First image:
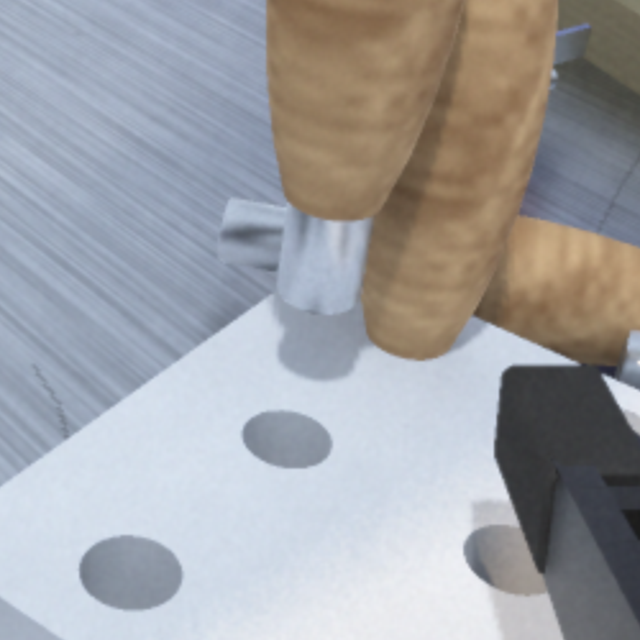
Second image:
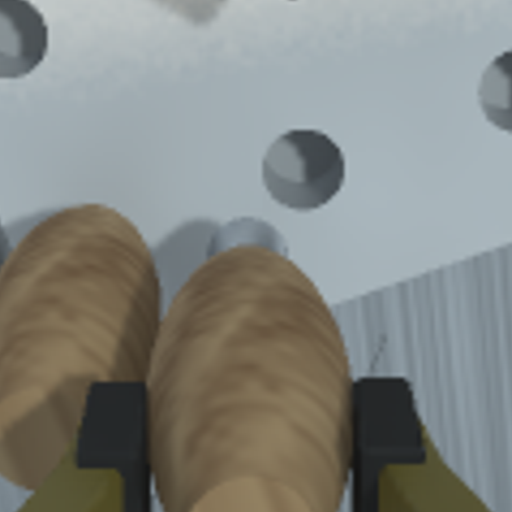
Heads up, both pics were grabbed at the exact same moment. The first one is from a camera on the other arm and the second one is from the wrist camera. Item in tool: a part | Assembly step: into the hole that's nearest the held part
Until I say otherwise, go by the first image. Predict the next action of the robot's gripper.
Move the part 0.9 mm left and 9.8 mm closer to the camera. Then push it straight in.
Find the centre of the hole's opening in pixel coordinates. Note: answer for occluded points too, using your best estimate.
(287,438)
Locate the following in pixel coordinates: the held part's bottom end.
(318,291)
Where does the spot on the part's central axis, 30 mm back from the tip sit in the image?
(353,62)
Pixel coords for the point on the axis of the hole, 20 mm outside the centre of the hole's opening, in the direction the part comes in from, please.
(309,299)
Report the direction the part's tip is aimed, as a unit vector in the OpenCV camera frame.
[-0.08, 0.86, 0.51]
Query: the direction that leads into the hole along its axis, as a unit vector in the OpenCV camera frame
[-0.09, 0.86, 0.50]
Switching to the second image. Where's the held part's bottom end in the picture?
(247,255)
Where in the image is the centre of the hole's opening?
(303,170)
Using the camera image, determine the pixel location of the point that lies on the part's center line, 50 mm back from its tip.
(249,417)
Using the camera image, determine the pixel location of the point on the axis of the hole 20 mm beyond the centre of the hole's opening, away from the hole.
(306,215)
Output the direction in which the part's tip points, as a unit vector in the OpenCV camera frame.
[0.01, -0.38, 0.92]
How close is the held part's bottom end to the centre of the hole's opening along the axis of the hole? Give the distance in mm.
15.0 mm
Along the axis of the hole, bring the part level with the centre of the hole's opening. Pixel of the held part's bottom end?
(248,219)
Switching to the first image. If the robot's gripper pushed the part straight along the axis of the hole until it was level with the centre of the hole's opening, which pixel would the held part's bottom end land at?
(302,391)
